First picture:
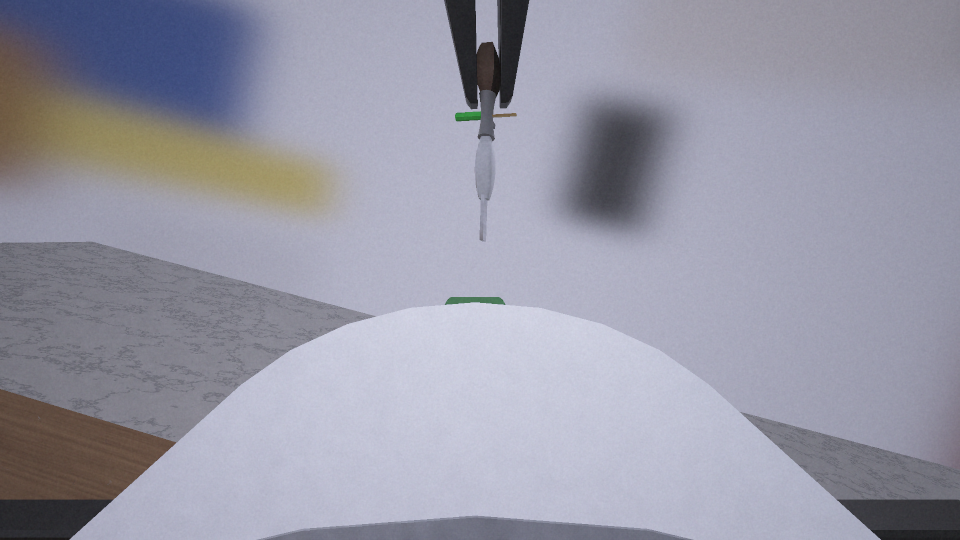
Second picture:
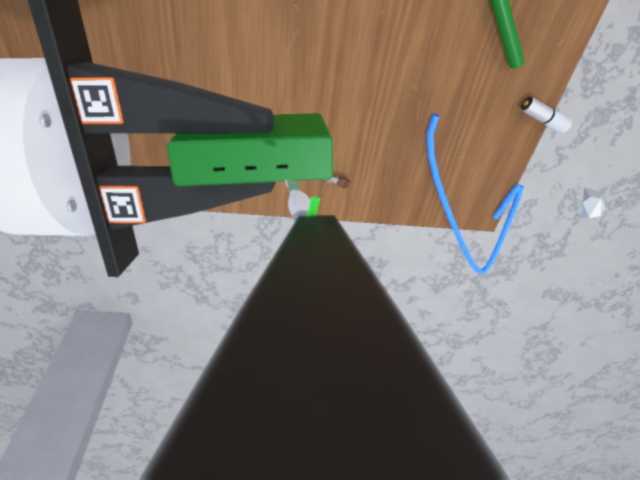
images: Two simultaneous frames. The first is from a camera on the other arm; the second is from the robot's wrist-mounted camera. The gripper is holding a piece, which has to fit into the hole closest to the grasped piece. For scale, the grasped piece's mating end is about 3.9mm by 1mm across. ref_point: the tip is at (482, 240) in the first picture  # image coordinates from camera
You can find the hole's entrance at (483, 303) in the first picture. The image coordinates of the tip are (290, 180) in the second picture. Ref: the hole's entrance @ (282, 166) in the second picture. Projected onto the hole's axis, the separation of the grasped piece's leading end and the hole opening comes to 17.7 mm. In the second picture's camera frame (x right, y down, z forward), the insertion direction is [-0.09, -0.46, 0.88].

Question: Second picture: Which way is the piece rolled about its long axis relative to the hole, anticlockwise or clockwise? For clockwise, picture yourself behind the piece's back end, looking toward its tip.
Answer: clockwise
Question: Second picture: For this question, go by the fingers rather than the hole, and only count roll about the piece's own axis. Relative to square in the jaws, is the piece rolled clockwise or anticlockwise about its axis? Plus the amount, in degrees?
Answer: clockwise, 14 degrees
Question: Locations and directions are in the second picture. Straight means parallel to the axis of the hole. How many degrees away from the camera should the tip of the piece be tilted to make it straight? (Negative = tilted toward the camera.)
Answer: 2°
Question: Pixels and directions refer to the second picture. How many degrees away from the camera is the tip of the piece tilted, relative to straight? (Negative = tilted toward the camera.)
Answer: -2°
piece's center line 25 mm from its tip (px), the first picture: (485, 154)
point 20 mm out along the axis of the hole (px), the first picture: (483, 232)
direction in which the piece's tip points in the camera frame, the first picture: [-0.03, 1.00, -0.06]
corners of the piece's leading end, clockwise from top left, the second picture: (285, 178), (296, 180), (295, 183), (285, 181)
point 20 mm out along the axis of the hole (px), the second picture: (283, 184)
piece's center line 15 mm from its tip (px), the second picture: (297, 197)
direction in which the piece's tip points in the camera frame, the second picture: [-0.19, -0.48, 0.85]
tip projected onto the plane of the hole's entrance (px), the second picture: (289, 165)
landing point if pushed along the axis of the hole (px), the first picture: (482, 302)
